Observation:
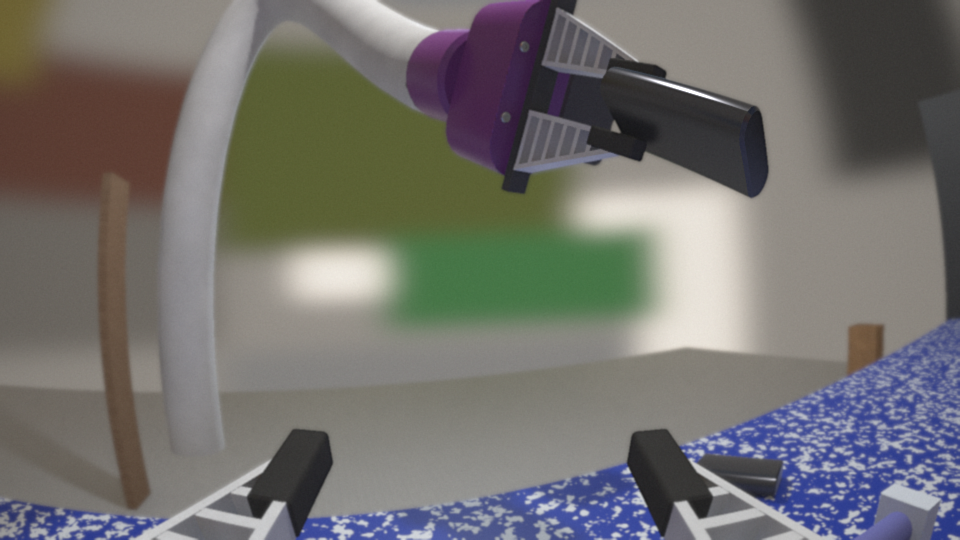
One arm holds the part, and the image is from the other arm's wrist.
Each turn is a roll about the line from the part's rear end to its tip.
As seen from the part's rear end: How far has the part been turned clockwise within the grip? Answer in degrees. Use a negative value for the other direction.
-32
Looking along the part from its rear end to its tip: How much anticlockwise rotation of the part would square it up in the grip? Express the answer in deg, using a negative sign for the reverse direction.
-32
